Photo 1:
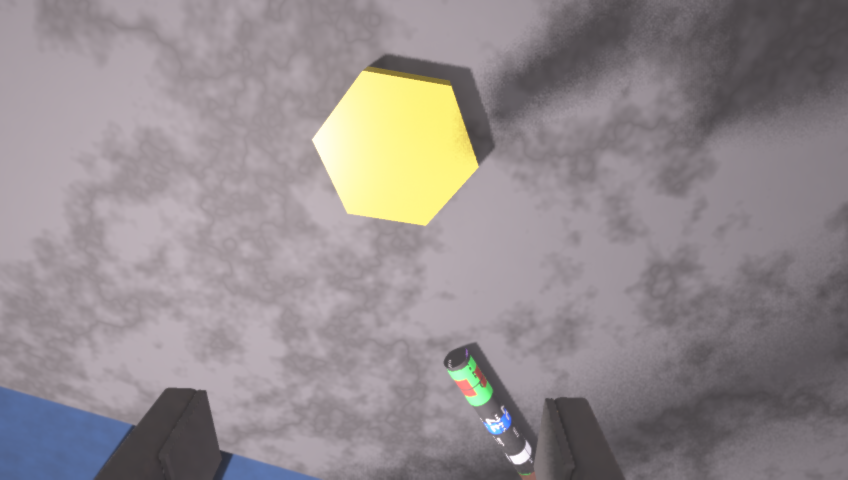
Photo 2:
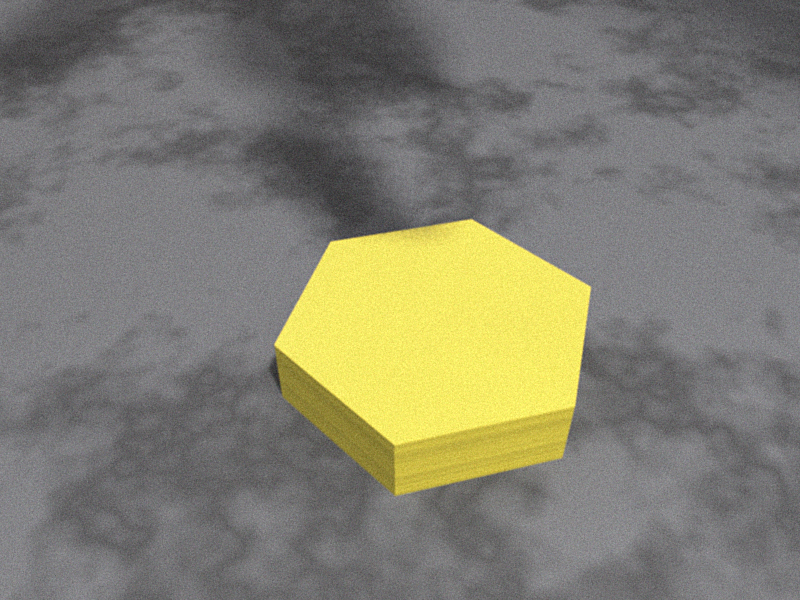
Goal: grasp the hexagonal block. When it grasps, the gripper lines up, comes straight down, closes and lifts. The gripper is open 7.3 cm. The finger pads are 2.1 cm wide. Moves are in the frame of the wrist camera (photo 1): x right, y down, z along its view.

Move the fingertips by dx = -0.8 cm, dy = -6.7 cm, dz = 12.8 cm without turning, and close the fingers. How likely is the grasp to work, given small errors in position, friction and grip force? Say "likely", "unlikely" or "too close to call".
unlikely

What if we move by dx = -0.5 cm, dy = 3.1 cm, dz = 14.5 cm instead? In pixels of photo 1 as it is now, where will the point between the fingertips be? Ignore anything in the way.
[393, 379]

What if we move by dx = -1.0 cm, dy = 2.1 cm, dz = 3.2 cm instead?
[352, 459]

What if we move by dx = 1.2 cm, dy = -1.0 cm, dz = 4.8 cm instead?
[427, 339]

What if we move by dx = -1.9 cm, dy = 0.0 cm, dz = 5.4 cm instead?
[335, 366]
